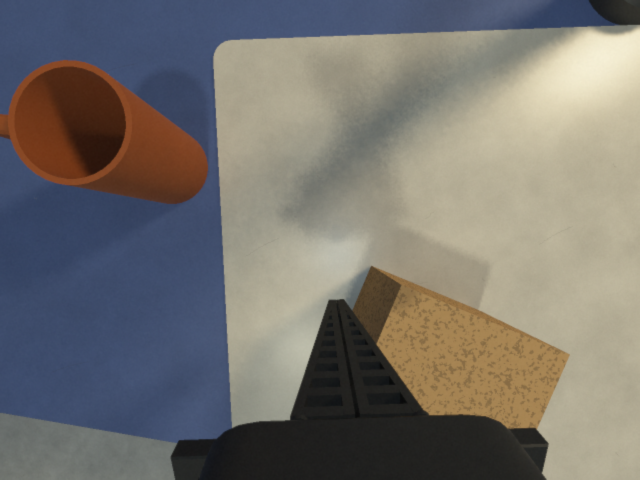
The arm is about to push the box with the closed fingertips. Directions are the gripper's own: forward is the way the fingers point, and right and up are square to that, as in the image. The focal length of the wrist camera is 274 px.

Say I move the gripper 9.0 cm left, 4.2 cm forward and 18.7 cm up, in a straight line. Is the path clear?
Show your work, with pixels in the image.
Path of the gripper's tip: (336, 305) to (181, 0)
Height above the table: 8.7 cm to 8.7 cm
Nothing is in the way.
Answer: Yes.

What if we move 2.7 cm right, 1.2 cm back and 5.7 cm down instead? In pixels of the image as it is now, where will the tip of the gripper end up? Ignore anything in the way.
(380, 392)

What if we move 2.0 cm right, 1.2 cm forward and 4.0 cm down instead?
(363, 346)

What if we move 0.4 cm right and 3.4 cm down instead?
(342, 351)

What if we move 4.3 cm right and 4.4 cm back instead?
(432, 346)

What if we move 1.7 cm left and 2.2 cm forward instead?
(310, 290)

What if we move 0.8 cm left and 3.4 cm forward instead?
(323, 284)

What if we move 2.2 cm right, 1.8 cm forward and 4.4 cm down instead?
(364, 346)

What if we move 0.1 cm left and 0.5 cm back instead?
(335, 308)
